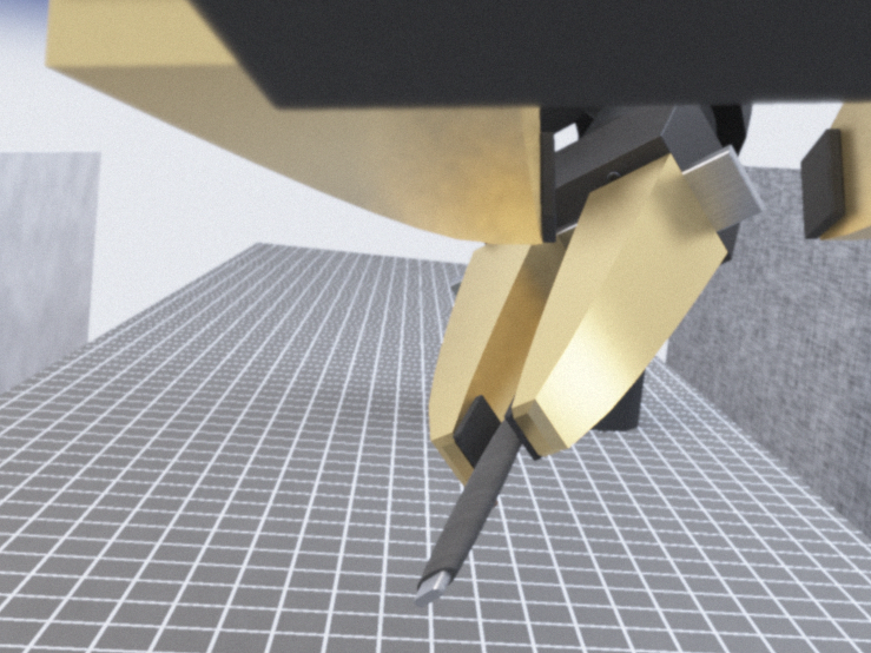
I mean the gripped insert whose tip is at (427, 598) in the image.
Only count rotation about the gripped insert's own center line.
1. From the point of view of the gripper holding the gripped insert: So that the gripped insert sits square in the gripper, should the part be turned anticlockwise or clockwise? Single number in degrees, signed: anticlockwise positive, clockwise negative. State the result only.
11.0
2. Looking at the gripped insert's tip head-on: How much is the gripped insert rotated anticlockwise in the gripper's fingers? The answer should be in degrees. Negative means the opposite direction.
11.0
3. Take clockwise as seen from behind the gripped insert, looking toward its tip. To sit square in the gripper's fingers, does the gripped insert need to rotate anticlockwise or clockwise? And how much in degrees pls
anticlockwise, 11.0°
